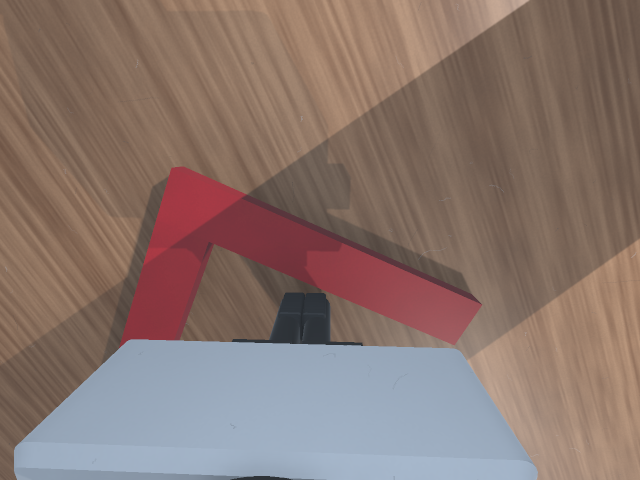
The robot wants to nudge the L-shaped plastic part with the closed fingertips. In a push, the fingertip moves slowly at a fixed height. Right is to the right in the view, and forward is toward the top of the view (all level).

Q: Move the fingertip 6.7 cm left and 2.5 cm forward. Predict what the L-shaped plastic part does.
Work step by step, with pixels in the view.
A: The push goes from [305, 311] to [159, 260].
In the view, it goes mostly left.
The center of mass is at [249, 287].
The push's line passes through the center of mass.
Pushing left, through the center of mass, slides it with almost no turn.
Answer: It slides along with almost no turn.
